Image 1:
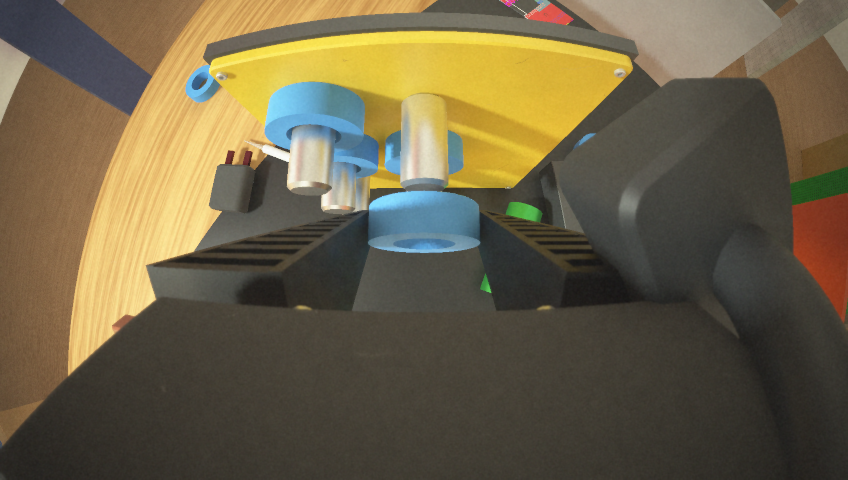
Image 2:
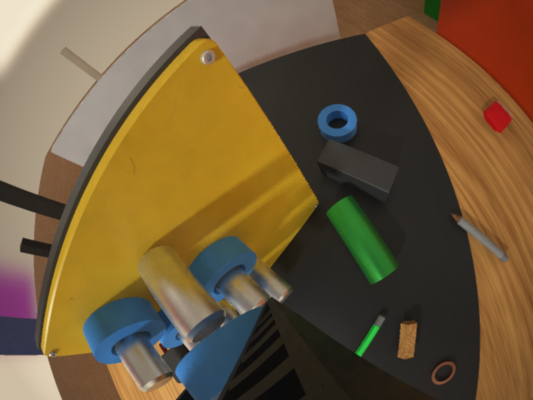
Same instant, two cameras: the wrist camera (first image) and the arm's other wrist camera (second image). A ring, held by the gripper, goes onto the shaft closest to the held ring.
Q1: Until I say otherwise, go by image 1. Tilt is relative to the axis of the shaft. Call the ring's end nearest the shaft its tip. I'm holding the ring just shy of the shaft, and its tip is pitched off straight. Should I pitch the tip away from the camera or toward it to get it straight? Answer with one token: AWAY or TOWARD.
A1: TOWARD
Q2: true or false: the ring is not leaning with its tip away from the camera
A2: false
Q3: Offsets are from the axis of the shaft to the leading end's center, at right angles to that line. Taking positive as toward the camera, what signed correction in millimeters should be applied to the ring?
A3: +2.1 mm
